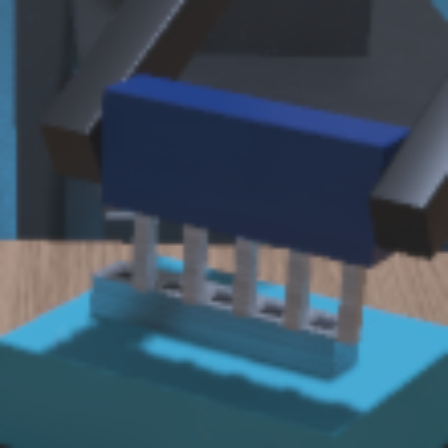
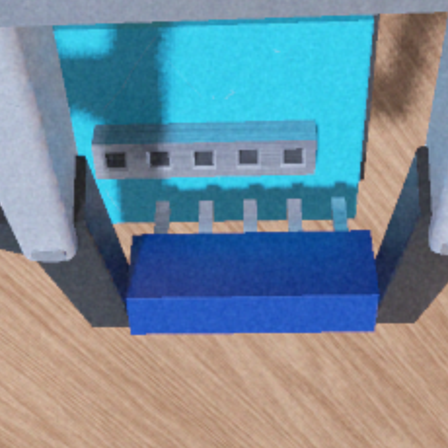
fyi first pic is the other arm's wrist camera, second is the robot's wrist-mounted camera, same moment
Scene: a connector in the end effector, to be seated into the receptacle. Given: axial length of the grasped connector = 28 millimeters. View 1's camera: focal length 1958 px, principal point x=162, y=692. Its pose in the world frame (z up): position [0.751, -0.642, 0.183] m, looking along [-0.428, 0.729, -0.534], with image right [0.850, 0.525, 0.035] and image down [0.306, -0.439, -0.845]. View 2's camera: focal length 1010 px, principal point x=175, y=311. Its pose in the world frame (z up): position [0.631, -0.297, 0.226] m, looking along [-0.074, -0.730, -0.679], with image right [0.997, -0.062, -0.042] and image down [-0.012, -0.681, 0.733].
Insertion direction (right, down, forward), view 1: [-0.04, 0.84, 0.53]
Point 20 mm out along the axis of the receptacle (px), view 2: x=201, y=235
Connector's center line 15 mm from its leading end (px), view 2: x=250, y=261
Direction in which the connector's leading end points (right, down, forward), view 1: [-0.04, 0.84, 0.53]
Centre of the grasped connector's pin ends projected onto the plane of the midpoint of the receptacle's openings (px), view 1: x=242, y=329
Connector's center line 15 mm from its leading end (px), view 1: x=249, y=206
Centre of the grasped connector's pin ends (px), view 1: x=243, y=314
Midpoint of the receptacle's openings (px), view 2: x=203, y=160
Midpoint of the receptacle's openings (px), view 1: x=223, y=296
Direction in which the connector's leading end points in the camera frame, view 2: [0.04, -0.73, 0.68]
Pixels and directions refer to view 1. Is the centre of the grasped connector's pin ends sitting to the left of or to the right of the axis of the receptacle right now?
Right
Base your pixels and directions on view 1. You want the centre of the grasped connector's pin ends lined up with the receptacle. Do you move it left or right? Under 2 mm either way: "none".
Left
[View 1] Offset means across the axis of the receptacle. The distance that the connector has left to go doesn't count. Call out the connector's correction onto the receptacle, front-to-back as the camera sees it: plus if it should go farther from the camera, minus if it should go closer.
+12 mm
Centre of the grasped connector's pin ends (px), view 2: x=249, y=204
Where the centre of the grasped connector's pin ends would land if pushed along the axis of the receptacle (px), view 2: x=249, y=196
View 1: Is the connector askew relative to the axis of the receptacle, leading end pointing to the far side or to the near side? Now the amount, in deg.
0 deg
